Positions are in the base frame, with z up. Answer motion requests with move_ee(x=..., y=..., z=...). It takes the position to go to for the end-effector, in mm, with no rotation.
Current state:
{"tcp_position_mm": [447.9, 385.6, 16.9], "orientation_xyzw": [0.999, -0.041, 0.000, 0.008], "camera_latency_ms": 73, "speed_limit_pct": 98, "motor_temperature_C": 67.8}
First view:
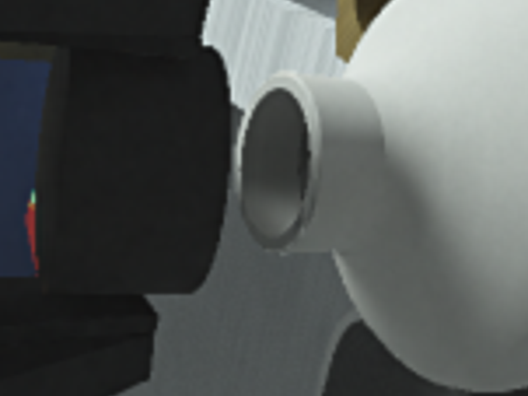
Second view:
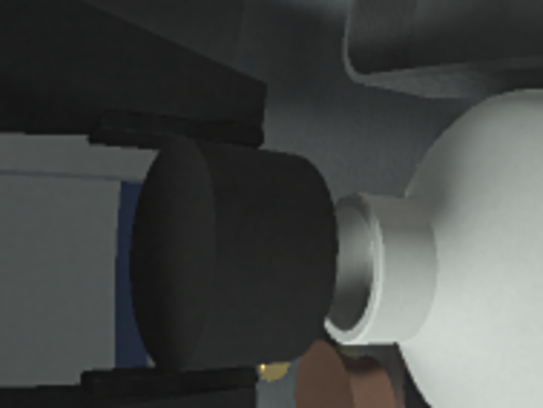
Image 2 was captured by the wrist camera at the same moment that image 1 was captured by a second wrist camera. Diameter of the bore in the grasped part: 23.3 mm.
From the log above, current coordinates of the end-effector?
[447.9, 385.6, 16.9]
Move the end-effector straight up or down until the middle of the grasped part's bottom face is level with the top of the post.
move_ee(x=447.9, y=385.6, z=6.4)
